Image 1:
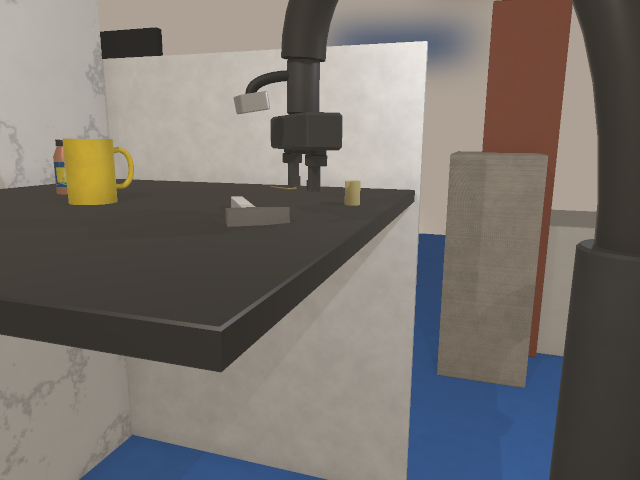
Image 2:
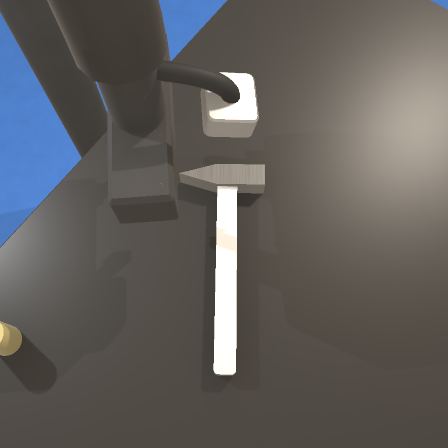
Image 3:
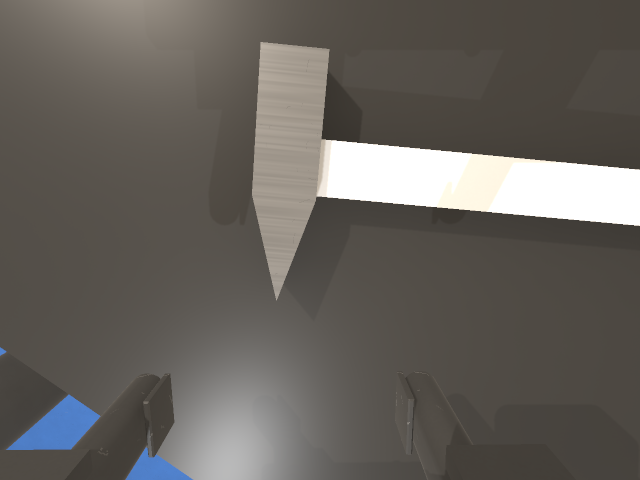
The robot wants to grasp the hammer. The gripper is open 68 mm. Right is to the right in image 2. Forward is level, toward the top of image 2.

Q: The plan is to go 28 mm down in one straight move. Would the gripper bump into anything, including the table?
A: No
